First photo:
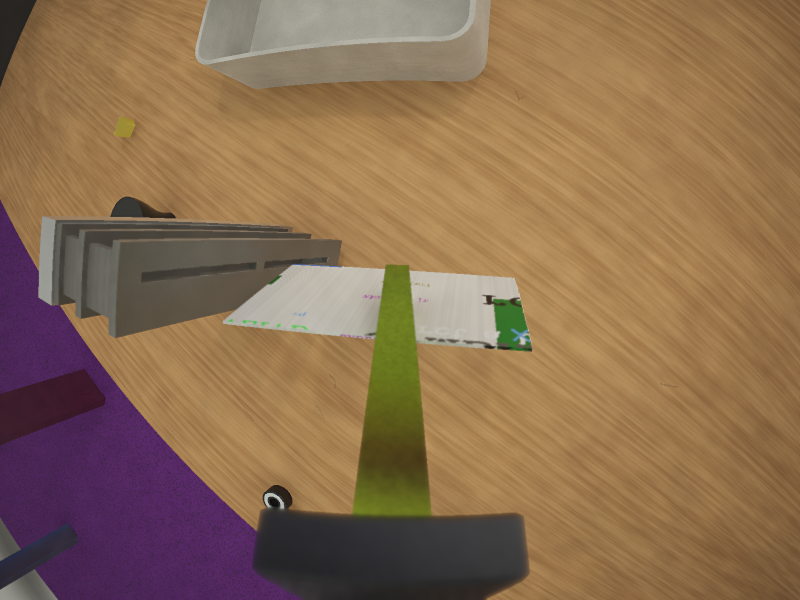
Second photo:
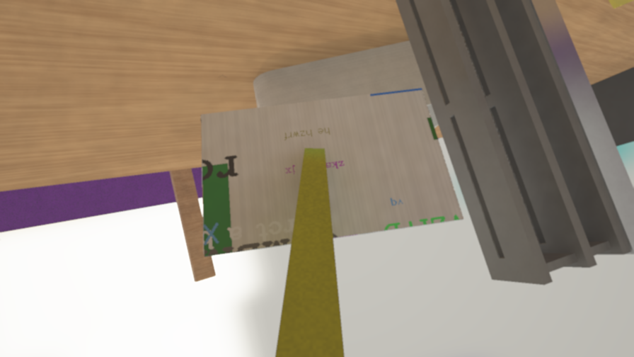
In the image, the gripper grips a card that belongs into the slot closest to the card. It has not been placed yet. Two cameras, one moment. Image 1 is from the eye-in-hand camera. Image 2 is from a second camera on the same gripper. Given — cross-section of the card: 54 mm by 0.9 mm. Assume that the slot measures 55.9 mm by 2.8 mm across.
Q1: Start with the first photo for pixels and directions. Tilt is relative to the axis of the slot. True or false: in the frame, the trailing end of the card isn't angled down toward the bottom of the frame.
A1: True

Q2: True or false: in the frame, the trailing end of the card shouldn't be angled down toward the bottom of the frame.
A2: False

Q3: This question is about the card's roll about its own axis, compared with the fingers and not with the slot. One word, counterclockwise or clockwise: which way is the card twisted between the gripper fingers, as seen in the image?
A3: clockwise

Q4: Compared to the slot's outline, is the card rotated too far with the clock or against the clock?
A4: against

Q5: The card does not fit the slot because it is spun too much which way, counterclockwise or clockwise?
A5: counterclockwise

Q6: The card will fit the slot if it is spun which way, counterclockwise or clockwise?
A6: clockwise

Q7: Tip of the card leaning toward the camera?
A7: Yes

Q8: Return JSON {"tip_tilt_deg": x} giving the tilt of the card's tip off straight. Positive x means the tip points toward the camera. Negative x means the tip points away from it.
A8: {"tip_tilt_deg": 5}

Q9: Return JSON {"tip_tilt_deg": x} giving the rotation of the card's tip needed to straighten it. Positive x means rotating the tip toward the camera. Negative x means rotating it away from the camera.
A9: {"tip_tilt_deg": -5}

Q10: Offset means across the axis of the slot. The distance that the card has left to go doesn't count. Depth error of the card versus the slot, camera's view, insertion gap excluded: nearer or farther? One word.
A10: farther

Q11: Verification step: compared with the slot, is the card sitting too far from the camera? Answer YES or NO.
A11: YES

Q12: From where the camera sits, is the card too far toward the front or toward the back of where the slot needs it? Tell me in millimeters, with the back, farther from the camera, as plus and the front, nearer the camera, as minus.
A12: +16.7 mm
